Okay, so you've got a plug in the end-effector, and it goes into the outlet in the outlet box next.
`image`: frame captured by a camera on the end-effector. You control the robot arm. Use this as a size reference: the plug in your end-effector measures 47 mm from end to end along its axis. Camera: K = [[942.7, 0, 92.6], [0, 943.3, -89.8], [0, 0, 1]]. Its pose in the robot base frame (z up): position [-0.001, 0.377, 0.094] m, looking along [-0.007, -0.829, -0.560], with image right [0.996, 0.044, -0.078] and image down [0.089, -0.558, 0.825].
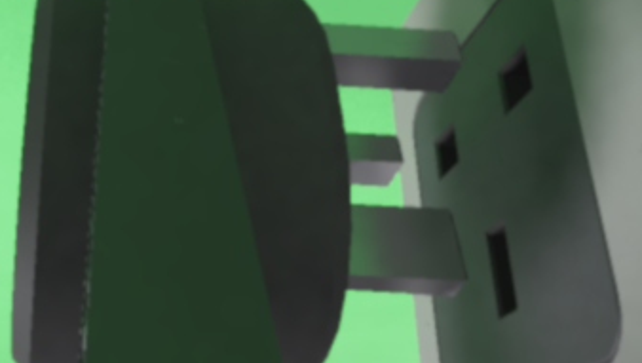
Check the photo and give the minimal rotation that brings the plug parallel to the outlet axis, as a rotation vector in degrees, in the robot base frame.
[0, -2, 2]
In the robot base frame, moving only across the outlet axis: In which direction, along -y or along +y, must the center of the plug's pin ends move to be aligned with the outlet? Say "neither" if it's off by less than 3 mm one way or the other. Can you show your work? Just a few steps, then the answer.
Move down in the image ≈ 0.8 mm, along [0.01, -0.33, 0.94]
Move farther from the camera ≈ -1.3 mm, along [0.02, -0.94, -0.33]
y: 0.8 × -0.33 + -1.3 × -0.94 = 1.0 mm
Answer: neither
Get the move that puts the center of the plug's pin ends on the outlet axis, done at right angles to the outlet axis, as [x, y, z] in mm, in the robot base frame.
[0.0, 1.0, 1.1]
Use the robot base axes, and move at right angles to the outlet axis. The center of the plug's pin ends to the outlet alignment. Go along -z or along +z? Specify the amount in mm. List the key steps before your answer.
Move down in the image ≈ 0.8 mm, along [0.01, -0.33, 0.94]
Move farther from the camera ≈ -1.3 mm, along [0.02, -0.94, -0.33]
z: 0.8 × 0.94 + -1.3 × -0.33 = 1.2 mm
Answer: +z, 1.2 mm
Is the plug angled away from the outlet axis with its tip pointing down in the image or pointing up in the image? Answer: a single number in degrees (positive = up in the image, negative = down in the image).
1
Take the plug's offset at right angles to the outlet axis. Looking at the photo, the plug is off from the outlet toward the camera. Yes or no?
No
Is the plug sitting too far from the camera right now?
Yes
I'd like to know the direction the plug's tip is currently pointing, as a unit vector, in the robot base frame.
[1.00, -0.01, -0.04]
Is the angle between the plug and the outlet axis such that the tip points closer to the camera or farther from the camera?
Farther
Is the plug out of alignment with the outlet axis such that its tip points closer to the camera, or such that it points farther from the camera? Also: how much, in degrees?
Farther, 2°
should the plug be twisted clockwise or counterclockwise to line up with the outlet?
clockwise
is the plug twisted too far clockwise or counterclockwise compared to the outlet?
counterclockwise
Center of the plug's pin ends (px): (439, 188)
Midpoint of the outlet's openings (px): (490, 199)
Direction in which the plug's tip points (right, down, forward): [1.00, 0.06, 0.02]
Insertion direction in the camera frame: [1.00, 0.08, -0.02]
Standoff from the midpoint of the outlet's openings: 5.1 mm
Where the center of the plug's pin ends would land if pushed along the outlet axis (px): (485, 191)
